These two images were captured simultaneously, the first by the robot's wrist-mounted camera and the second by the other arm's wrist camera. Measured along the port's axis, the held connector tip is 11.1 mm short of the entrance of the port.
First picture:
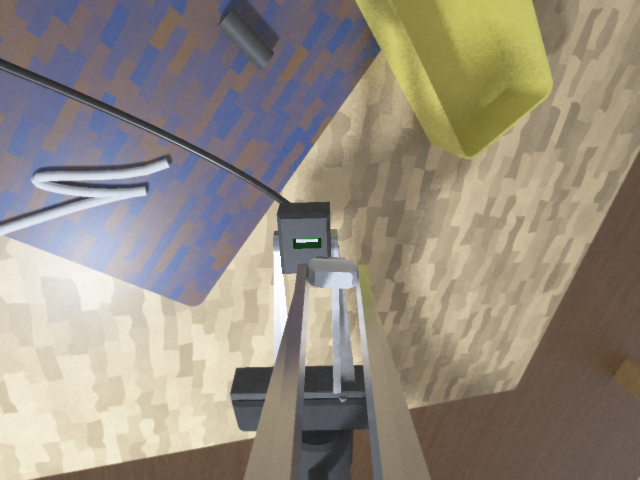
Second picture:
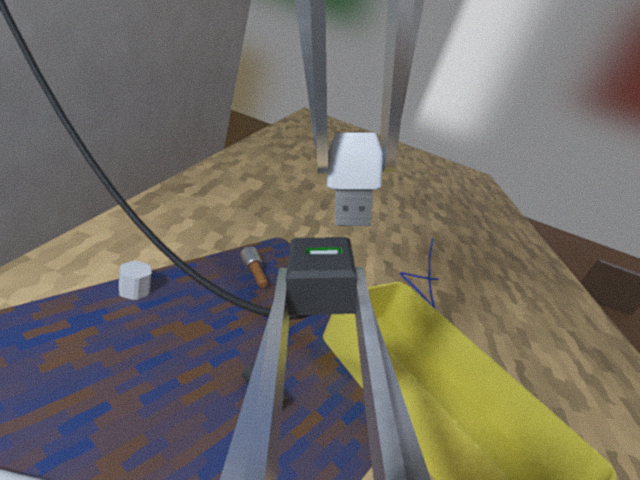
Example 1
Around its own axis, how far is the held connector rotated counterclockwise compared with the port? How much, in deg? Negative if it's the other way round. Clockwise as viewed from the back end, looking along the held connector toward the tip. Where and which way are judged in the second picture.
-4
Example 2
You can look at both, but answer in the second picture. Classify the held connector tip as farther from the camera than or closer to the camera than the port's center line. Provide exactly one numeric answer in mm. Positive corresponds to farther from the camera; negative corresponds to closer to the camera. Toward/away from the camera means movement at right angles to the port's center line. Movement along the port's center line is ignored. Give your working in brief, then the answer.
The second picture: tip at (353, 225), port at (323, 250)
The first picture: tip at (330, 262), port at (307, 243)
Let g be the gap along the axis, d the offset away from the second picture's camera, and s the offset to the right in the second picture
s ≈ 9.9 mm
In the second picture it looks 8.3 mm out along the axis: 0.9 g + 0.44 d - 0.02 s = 8.3
In the first picture it looks 6.9 mm out along the axis: 0.43 g - 0.9 d - 0.07 s = 6.9
Solving: g = 11.0 mm, d = -3.2 mm
Answer: -3.2
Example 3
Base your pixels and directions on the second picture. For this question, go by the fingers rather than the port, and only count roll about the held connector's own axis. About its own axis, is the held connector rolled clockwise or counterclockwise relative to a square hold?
clockwise
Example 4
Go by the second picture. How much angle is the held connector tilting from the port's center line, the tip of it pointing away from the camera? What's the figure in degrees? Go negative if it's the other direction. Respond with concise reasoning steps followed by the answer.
If it were straight, the held connector would be seen about 67° from end-on
It's seen about 84° from end-on
Its back end leans 84 - 67 = 17° farther from the camera, so its tip points closer to the camera
Answer: -17
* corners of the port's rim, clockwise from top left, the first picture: (292, 238), (321, 237), (321, 248), (293, 248)
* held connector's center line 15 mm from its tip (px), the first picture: (331, 270)
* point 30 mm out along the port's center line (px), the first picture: (304, 278)
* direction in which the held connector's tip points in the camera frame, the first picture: [-0.02, -0.19, 0.98]
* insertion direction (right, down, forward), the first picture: [0.00, -0.45, 0.89]
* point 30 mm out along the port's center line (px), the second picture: (322, 166)
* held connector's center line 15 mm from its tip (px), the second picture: (354, 179)
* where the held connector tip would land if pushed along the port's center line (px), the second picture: (352, 254)
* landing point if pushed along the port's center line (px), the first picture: (329, 250)
